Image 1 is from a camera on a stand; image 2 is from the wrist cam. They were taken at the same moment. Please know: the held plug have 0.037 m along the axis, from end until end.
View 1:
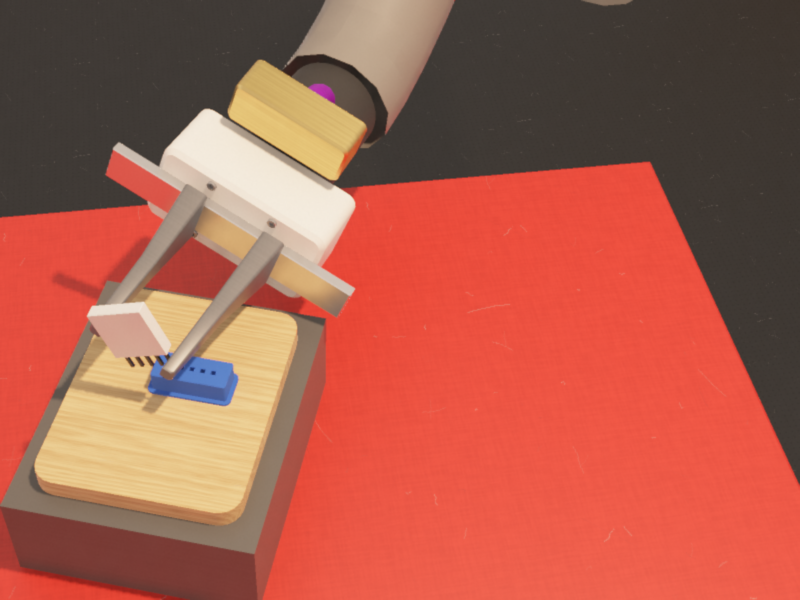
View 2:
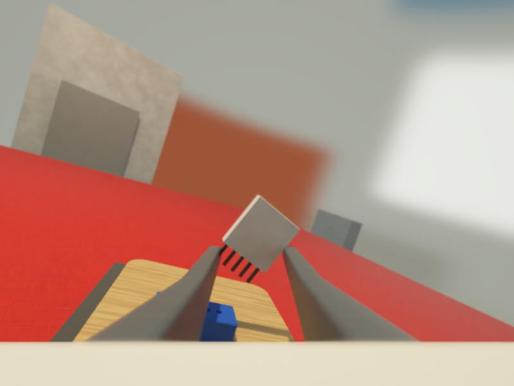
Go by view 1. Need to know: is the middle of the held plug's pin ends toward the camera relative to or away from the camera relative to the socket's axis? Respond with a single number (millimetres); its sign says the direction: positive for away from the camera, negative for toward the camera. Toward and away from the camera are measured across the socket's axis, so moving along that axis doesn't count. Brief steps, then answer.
View 1: leading end at [152, 365], socket at [191, 368]
View 2: leading end at [231, 270], socket at [196, 307]
Let g be the gap along the axis, d the offset away from view 1's camera, and s the offset to the right in view 1
s ≈ -17.1 mm
In view 1 it looks 3.8 mm out along the axis: 0.64 g + 0.77 d + 0.02 s = 3.8
In view 2 it looks 20.0 mm out along the axis: 0.88 g - 0.4 d - 0.27 s = 20.0
Solving: g = 14.5 mm, d = -6.6 mm
Final answer: -6.6
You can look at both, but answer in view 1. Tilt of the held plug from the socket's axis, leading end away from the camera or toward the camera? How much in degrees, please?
Toward, 9°
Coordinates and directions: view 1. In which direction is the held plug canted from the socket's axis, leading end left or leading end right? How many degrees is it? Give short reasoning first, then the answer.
Leading end at [152, 365]
30 mm back along its center line: [122, 319]
If it were straight, that would be at [145, 320]
The difference has a component of 23.5 px left
At about 2.37 px/mm, that's 23.5 / 2.37 = 9.9 mm
Its rear end leans asin(9.9 / 30) = 19° that way, so its leading end points right
Final answer: Right, 19°
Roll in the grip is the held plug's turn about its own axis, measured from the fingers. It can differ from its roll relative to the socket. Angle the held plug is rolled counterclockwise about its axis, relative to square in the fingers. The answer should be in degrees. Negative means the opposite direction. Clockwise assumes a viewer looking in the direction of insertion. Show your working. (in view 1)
Across its leading end, its midline runs from [131, 366] to [173, 363]
Square in the fingers, that would run from [134, 361] to [170, 368]
So it's rolled about 15° counterclockwise
Final answer: +15
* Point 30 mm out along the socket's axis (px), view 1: [186, 325]
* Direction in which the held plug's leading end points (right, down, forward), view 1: [0.31, 0.69, 0.66]
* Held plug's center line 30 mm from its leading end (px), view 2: [270, 222]
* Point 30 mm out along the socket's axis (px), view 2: [218, 242]
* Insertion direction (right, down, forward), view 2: [-0.32, 0.95, 0.06]
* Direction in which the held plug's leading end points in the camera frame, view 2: [-0.63, 0.78, -0.03]
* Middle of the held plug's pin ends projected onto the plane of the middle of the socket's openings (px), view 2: [222, 298]
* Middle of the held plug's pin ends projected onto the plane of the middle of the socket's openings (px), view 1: [155, 385]
